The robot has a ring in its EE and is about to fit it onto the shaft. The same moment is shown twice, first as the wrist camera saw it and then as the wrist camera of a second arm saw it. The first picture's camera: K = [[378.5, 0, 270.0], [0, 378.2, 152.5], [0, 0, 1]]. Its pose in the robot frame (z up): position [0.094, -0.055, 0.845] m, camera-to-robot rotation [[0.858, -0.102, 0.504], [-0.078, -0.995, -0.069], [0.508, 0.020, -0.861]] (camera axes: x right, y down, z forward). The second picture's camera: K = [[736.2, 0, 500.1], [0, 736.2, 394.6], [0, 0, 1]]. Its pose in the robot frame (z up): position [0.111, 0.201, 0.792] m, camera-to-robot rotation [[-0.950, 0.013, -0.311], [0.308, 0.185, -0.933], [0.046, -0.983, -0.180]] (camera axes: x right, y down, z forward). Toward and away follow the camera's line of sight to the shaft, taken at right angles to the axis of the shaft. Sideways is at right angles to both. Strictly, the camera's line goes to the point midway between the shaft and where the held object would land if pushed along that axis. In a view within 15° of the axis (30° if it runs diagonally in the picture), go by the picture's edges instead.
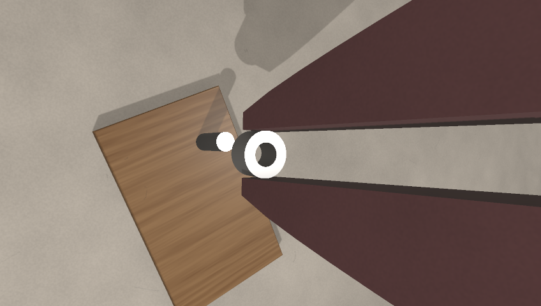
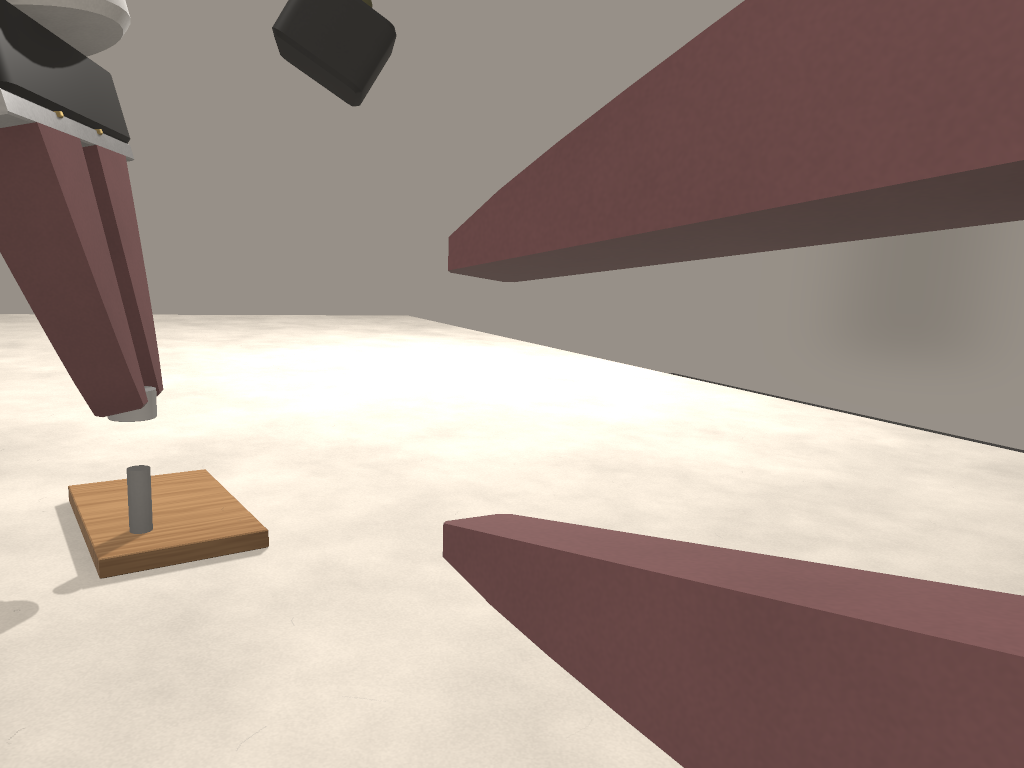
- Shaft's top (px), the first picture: (225, 141)
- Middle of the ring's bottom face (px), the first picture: (251, 153)
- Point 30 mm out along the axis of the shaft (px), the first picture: (267, 141)
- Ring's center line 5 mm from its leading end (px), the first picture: (258, 153)
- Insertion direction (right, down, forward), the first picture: [-0.51, -0.02, 0.86]
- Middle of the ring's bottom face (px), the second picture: (132, 417)
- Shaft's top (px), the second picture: (138, 468)
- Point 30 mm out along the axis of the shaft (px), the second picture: (134, 378)
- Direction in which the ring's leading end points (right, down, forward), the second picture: [-0.04, 0.99, 0.16]
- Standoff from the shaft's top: 16.2 mm
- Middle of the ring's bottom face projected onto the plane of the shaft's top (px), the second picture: (134, 464)
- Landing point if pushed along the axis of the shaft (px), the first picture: (230, 152)

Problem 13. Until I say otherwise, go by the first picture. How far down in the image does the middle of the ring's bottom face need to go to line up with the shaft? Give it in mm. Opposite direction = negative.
-3.9

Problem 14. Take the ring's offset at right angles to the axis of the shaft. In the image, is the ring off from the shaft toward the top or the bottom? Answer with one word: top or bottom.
bottom

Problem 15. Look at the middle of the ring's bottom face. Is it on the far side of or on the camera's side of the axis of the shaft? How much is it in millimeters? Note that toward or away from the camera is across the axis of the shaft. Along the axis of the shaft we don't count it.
2.1 mm to the far side

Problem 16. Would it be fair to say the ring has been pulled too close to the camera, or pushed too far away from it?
pushed

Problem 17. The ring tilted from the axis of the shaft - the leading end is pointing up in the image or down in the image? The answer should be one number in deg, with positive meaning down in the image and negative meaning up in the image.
-1
